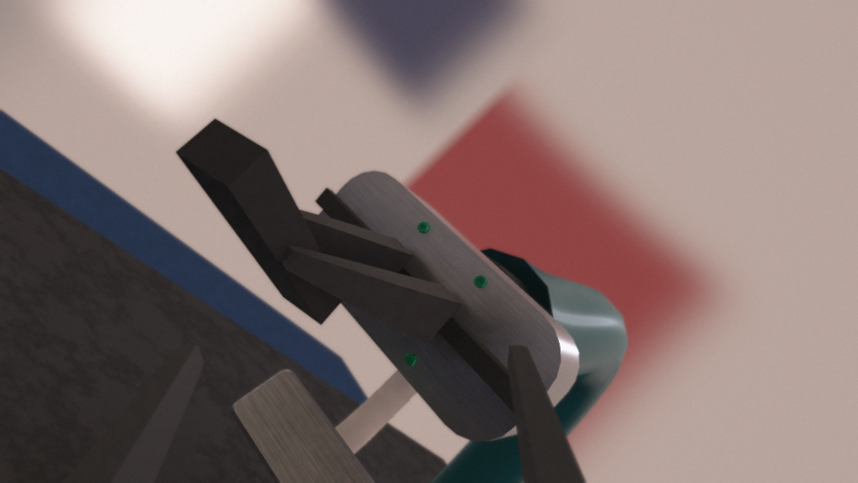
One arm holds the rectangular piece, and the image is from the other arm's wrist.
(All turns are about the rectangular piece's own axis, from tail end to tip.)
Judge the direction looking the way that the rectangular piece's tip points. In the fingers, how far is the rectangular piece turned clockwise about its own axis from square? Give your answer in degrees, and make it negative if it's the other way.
13
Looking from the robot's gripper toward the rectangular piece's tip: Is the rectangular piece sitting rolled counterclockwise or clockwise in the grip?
clockwise
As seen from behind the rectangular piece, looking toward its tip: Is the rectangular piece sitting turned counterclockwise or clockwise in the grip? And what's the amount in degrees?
clockwise, 13°
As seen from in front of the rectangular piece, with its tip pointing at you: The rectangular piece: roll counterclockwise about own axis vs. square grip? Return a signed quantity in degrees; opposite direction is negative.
13
